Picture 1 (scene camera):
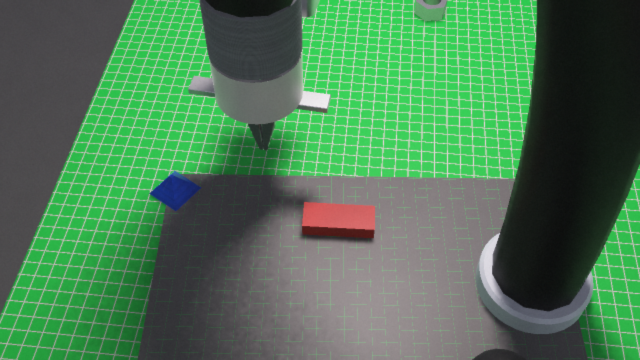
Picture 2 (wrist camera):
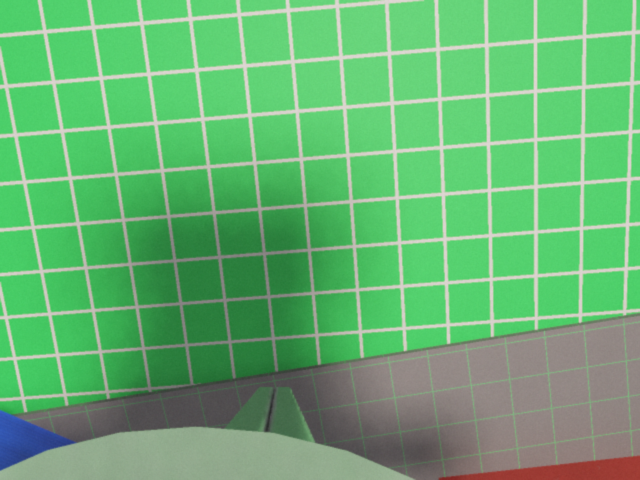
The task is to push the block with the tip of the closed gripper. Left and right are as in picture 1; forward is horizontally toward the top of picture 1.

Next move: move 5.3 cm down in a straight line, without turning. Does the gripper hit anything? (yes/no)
yes
